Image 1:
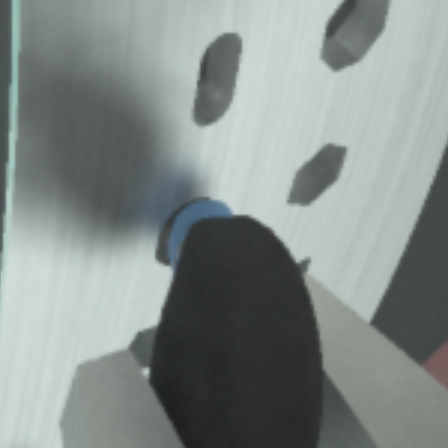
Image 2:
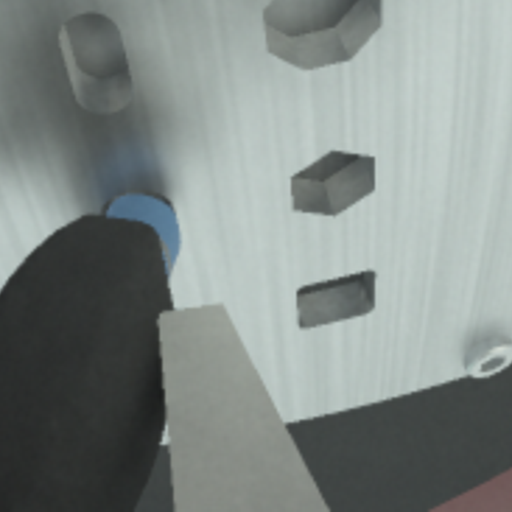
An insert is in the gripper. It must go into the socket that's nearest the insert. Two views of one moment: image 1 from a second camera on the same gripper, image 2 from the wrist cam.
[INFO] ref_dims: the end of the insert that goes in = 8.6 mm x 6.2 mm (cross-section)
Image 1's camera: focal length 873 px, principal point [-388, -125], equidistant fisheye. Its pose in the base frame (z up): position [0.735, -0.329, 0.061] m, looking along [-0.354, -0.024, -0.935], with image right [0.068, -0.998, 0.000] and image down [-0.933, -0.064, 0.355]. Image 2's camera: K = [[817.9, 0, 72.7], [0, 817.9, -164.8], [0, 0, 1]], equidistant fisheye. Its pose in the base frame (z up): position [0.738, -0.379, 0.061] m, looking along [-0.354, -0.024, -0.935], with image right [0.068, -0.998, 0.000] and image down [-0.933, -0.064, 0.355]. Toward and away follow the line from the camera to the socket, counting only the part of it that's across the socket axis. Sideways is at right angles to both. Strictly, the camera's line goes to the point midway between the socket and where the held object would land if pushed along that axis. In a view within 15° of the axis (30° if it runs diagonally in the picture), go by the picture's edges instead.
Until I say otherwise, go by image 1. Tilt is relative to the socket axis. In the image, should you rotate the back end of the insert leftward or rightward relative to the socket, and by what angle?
Rightward, 18°
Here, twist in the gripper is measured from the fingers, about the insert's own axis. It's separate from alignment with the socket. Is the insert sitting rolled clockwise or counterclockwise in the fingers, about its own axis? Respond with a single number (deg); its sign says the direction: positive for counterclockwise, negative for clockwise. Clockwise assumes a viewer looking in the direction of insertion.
0
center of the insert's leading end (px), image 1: [199, 229]
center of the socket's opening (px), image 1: [185, 232]
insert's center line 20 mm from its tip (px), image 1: [227, 401]
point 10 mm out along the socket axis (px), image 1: [233, 301]
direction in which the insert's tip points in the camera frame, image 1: [0.34, -0.42, 0.84]
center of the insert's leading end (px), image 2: [146, 224]
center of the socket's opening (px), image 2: [139, 224]
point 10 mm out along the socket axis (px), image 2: [146, 311]
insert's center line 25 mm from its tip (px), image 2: [42, 475]
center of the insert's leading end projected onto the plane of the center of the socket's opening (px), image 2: [145, 214]
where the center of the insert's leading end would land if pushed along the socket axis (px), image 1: [194, 221]
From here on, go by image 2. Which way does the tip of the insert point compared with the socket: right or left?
Right
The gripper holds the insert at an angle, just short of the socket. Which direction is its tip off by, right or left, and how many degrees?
Right, 20 degrees
